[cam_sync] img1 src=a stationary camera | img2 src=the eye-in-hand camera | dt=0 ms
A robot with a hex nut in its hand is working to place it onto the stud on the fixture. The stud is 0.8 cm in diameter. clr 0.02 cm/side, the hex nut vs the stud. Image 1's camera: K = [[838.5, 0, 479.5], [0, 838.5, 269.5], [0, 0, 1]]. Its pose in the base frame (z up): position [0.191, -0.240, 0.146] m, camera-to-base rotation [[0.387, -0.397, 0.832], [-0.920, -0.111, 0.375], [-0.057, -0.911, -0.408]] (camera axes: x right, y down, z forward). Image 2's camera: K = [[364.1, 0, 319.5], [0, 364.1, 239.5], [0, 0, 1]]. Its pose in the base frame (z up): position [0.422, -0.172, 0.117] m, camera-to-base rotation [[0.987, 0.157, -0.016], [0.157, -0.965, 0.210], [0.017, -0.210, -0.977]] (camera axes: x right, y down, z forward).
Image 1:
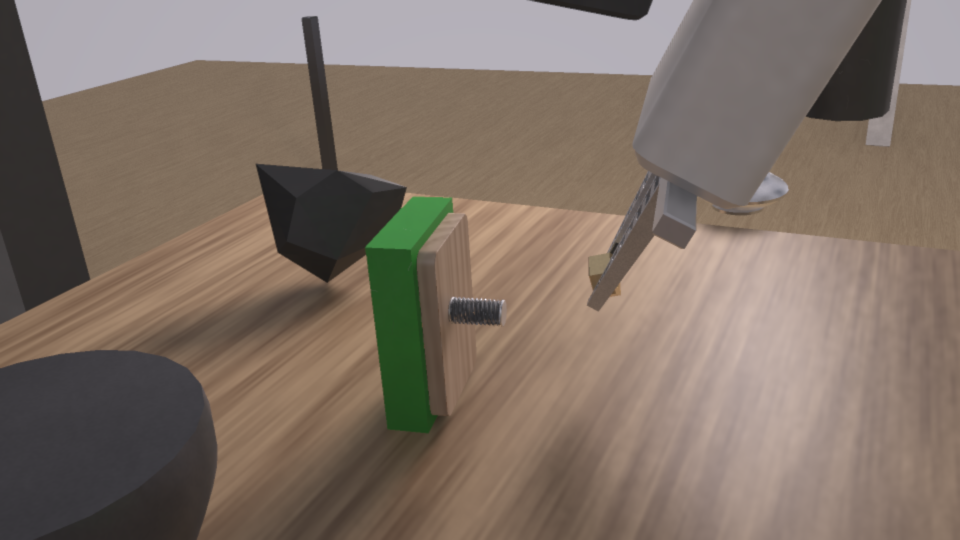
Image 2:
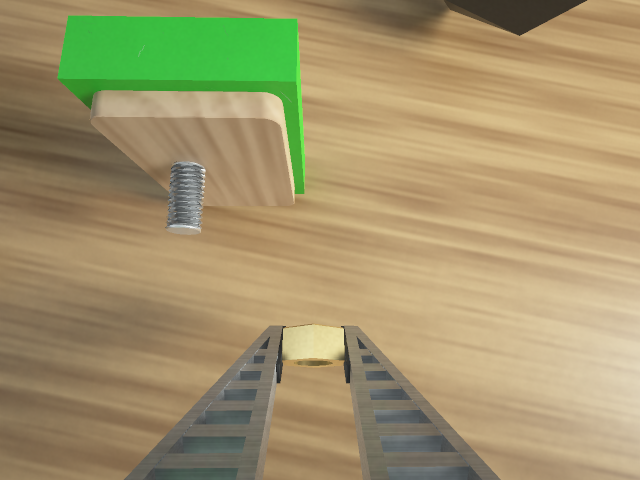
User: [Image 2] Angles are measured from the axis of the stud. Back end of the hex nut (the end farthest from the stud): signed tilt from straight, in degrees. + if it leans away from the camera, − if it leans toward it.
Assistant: -14.0°

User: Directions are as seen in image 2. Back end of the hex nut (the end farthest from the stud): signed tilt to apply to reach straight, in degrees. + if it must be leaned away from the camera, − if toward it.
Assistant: 14.0°

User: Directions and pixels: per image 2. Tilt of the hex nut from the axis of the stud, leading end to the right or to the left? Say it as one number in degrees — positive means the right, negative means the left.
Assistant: 2.8

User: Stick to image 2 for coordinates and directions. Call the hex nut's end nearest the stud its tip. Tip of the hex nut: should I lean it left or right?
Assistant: Left.
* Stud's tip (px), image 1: [504, 313]
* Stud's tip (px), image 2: [183, 231]
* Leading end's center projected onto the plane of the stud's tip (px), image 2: [313, 233]
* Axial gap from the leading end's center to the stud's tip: 22.3 mm
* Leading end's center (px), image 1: [594, 277]
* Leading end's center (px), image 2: [313, 331]
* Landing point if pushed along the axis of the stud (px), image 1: [524, 274]
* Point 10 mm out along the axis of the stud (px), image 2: [180, 274]
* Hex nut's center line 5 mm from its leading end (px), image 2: [313, 354]
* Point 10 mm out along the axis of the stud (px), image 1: [538, 315]
